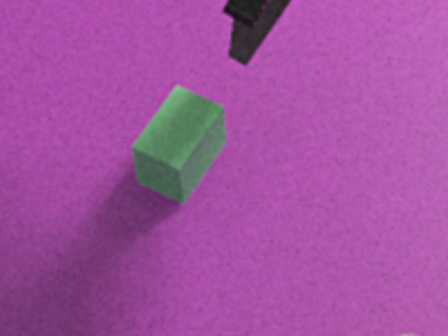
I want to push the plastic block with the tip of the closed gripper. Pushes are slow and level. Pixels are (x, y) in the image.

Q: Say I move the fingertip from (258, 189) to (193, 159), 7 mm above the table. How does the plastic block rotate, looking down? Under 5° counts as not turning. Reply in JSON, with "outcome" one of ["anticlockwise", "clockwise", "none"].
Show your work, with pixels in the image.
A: In the image, it goes mostly left.
The center of mass is at (180, 144). Projected to the push's height, it's at (181, 153).
The push's line passes through the center of mass.
Pushing left, through the center of mass, slides it with almost no turn.
Answer: {"outcome": "none"}
